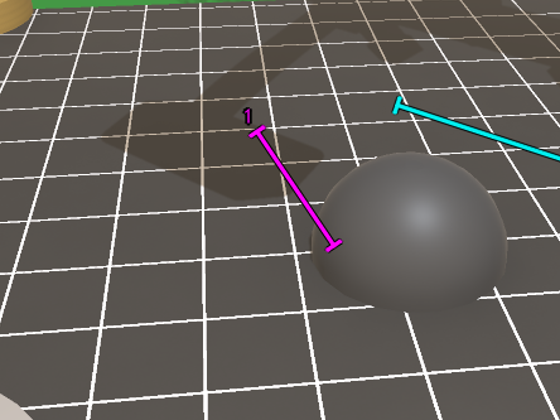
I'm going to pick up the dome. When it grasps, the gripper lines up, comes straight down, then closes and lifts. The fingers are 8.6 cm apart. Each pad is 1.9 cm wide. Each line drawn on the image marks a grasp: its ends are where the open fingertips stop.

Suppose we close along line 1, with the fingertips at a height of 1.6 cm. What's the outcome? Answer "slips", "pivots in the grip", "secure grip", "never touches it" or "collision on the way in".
collision on the way in
